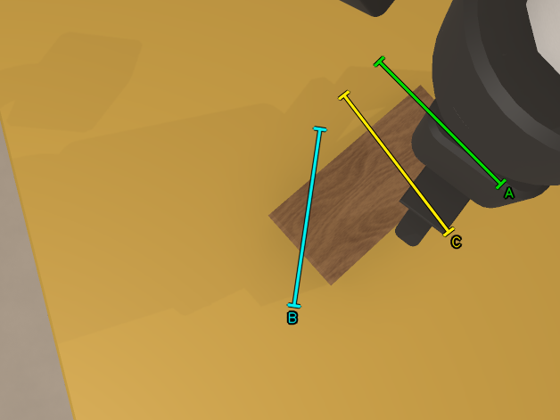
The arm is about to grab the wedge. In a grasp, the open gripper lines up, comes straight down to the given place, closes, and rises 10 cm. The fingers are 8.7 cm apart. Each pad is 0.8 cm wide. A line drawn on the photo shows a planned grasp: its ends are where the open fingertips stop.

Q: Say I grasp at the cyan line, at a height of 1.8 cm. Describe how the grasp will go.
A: It slips out as the fingers close.
